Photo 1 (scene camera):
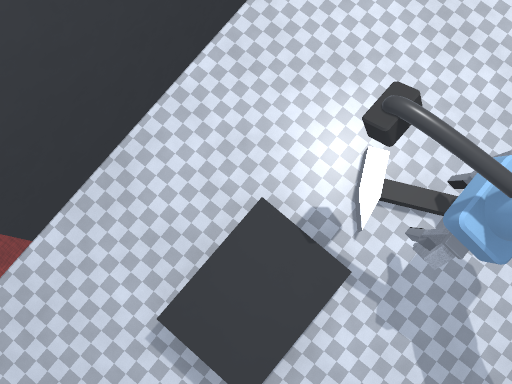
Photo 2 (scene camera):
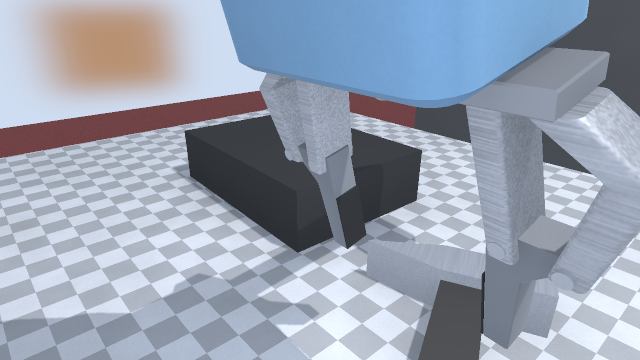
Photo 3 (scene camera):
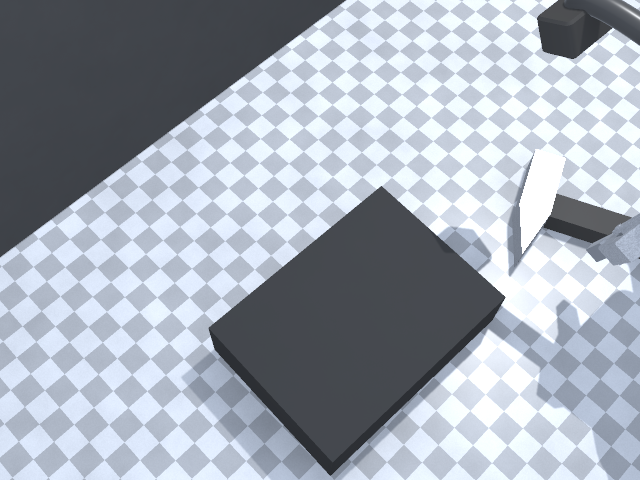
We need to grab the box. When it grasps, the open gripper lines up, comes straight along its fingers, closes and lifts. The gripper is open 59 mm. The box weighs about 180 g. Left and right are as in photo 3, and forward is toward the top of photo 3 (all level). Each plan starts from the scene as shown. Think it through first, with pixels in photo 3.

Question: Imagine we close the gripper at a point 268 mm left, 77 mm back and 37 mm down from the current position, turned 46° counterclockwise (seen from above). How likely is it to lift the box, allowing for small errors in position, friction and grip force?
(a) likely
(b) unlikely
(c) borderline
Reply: Open fingertips: (219, 391) and (227, 306)
Their height above the table: 11 mm
Way in: clear.
The fingers overlap it by 32 mm from their tips.
They meet a corner or a slope.
That's too steep for friction to hold.
Answer: b

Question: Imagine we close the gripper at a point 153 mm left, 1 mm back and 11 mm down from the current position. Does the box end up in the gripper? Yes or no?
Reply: Open fingertips: (365, 254) and (427, 203)
Their height above the table: 37 mm
Way in: a finger hits the box at (372, 259).
Answer: No
